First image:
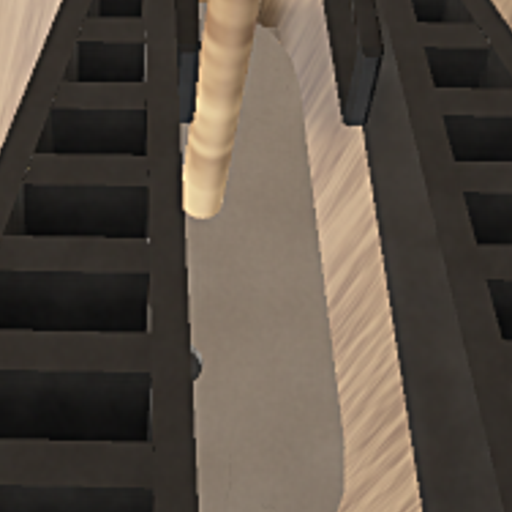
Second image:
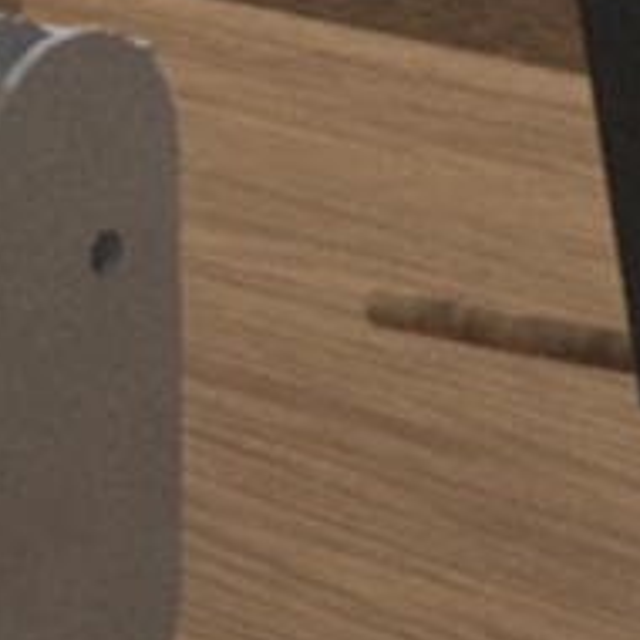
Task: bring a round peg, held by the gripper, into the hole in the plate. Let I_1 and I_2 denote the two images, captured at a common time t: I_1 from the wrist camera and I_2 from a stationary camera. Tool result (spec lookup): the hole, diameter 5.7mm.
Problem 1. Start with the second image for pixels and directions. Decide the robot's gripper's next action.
It's lined up and straight, so slide it straight in.
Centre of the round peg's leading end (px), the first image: [201, 199]
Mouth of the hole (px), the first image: [181, 362]
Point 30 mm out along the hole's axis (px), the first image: [193, 247]
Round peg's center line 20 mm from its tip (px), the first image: [218, 94]
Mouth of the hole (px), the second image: [106, 253]
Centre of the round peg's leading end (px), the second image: [377, 306]
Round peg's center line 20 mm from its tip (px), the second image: [519, 332]
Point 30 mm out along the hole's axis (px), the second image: [306, 291]
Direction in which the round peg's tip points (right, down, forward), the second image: [-0.73, -0.21, 0.65]
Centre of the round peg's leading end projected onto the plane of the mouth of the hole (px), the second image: [105, 254]
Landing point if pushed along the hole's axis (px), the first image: [183, 362]
